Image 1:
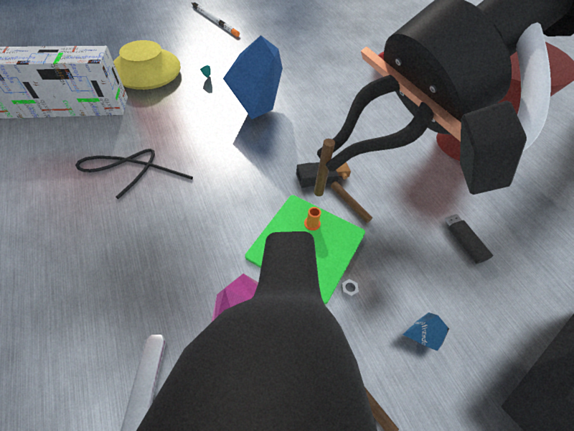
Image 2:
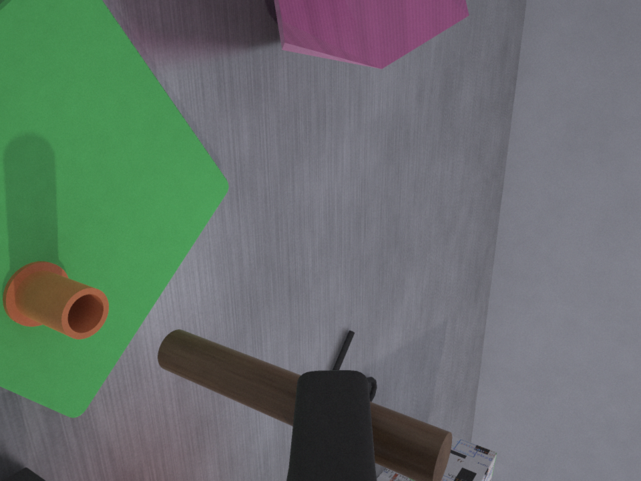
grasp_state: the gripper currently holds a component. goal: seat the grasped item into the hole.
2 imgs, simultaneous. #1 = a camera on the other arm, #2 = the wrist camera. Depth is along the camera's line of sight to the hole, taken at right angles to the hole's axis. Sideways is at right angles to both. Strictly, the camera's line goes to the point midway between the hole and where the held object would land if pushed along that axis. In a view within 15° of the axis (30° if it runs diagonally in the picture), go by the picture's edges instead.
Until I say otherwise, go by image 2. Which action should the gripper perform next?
It's lined up and straight, so push it straight in.
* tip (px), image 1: (318, 192)
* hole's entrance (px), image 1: (314, 212)
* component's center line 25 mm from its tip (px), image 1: (323, 171)
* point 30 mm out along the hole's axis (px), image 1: (319, 190)
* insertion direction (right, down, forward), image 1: [-0.05, 0.57, 0.82]
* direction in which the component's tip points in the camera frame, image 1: [-0.05, 0.57, 0.82]
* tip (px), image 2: (173, 349)
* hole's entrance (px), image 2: (86, 313)
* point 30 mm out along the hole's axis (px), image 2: (184, 354)
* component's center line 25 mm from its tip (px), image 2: (278, 392)
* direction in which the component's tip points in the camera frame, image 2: [-0.85, -0.19, 0.49]
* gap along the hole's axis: 27 mm
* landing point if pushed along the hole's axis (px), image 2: (86, 313)
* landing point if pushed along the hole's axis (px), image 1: (314, 212)
